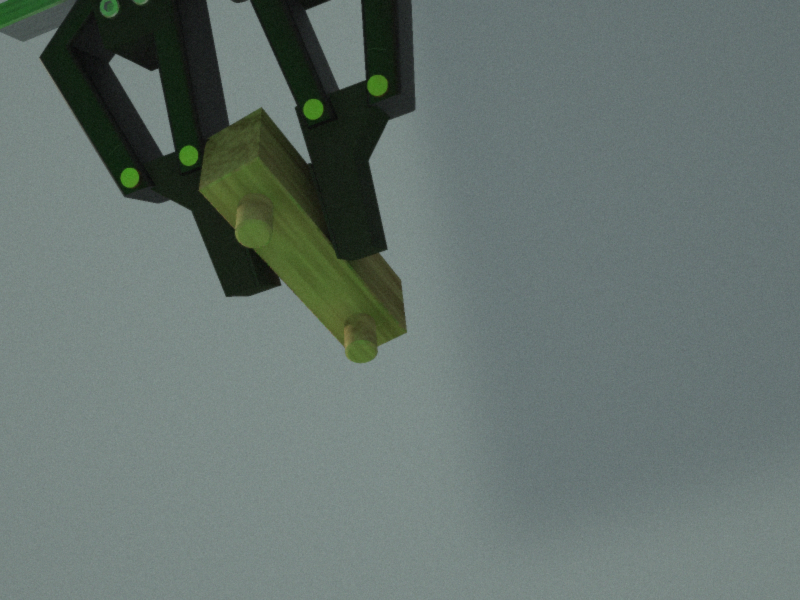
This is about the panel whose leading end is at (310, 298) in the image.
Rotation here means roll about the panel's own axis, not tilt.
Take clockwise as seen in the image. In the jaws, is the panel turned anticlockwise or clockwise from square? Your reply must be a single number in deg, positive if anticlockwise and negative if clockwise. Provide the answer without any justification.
+9.8
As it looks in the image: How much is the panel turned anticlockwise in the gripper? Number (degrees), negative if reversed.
+9.8
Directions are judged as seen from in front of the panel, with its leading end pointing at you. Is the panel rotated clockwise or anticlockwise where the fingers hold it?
Anticlockwise
